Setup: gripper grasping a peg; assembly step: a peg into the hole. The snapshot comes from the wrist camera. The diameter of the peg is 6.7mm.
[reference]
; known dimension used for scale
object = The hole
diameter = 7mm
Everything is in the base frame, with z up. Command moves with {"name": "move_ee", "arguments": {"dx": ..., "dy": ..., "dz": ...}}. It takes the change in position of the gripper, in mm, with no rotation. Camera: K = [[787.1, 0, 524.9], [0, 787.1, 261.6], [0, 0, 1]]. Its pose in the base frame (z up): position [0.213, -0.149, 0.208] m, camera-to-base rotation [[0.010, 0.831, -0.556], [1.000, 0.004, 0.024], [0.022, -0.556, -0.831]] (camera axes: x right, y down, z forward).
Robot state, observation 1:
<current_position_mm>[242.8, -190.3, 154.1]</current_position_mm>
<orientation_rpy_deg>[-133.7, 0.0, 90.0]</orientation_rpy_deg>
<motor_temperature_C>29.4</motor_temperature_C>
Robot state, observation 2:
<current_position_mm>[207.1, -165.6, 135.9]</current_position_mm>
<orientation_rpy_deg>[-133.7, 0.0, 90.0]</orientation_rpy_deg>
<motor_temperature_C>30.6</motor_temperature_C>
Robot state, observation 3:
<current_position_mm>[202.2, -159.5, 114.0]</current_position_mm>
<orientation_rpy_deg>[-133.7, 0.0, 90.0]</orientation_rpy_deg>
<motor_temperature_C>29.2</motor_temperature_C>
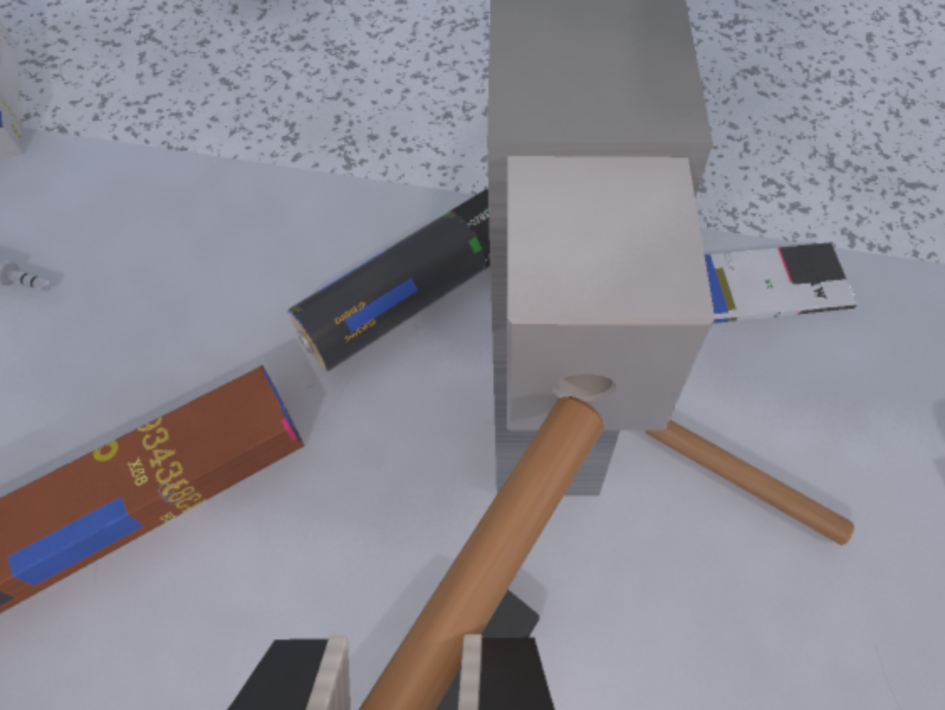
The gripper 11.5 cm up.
{"name": "move_ee", "arguments": {"dx": 0.0, "dy": 0.0, "dz": 115.0}}
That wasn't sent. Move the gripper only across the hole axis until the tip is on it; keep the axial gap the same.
{"name": "move_ee", "arguments": {"dx": 0.0, "dy": -0.1, "dz": 2.5}}
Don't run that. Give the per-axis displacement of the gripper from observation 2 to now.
[-4.9, 6.1, -21.9]
